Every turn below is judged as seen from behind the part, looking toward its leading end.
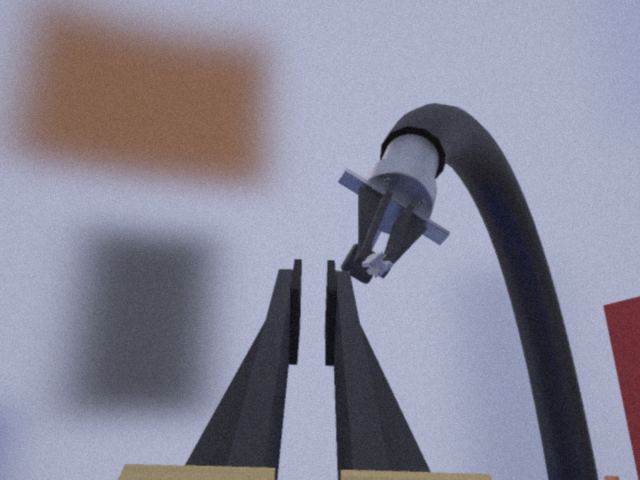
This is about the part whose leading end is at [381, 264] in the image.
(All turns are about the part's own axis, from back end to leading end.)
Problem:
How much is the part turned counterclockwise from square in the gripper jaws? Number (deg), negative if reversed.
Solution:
19
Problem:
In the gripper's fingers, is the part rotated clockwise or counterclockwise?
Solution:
counterclockwise
